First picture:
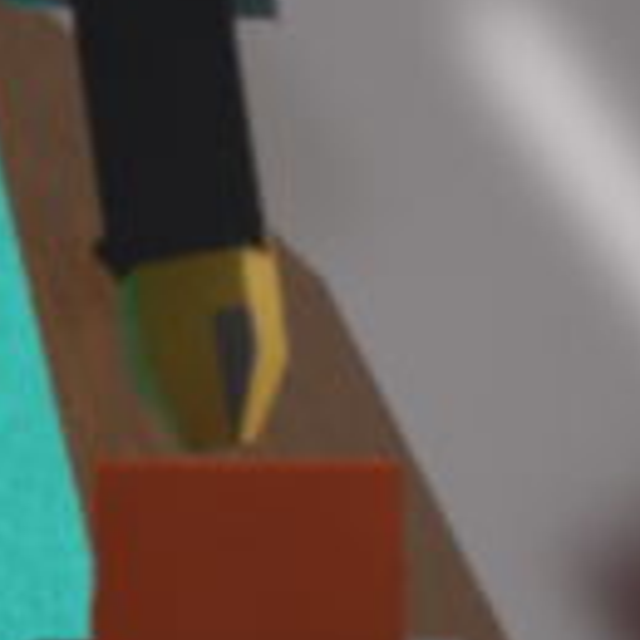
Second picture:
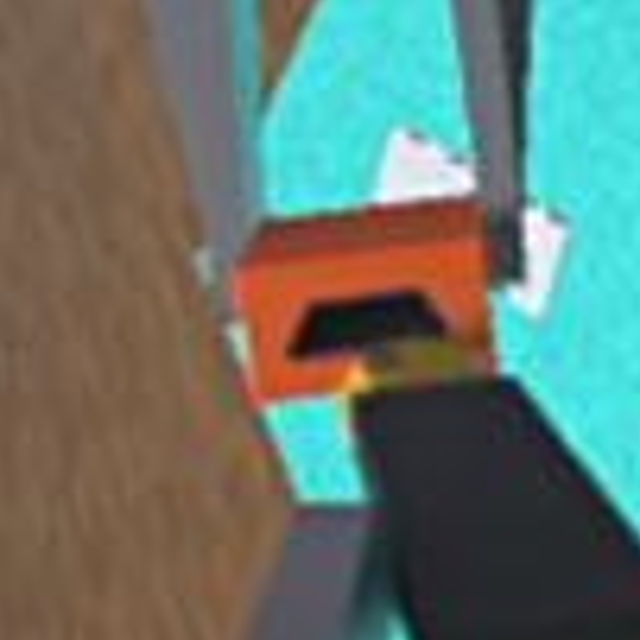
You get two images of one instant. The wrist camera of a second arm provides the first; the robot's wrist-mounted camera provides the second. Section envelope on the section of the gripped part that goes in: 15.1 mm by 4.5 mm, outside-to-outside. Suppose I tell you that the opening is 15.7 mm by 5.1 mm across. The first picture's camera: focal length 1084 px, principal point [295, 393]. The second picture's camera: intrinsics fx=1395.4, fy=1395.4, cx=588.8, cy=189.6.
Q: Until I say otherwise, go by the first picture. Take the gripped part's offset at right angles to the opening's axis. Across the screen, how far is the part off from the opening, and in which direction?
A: 3.0 mm to the left

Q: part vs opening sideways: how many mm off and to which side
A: 3.0 mm, left

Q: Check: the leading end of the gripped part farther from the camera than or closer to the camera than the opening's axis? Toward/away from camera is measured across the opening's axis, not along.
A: Farther

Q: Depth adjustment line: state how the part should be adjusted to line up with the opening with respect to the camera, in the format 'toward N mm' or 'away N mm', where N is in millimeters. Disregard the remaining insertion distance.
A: toward 2.6 mm

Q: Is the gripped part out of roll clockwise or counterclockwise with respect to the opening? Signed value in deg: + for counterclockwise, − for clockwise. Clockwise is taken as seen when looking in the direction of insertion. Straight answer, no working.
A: -5

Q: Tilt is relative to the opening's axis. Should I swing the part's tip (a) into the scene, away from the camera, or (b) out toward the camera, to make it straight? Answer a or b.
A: a

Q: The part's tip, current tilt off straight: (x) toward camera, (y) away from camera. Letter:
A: x

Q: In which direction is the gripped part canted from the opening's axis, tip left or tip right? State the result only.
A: Right

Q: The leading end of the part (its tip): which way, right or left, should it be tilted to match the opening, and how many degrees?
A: Left, 9°
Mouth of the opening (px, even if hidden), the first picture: [252, 471]
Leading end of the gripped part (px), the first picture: [219, 447]
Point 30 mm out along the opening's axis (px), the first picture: [254, 149]
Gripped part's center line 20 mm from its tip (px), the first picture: [188, 242]
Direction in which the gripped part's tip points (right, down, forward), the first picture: [0.16, 0.96, -0.24]
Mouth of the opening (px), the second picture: [368, 323]
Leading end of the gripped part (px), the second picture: [402, 349]
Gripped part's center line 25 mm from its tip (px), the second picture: [450, 442]
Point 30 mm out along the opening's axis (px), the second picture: [354, 424]
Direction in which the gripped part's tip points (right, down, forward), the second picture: [-0.28, -0.20, 0.94]
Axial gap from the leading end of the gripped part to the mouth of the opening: 2.5 mm
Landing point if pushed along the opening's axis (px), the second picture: [403, 342]
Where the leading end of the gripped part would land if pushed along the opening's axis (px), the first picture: [218, 474]
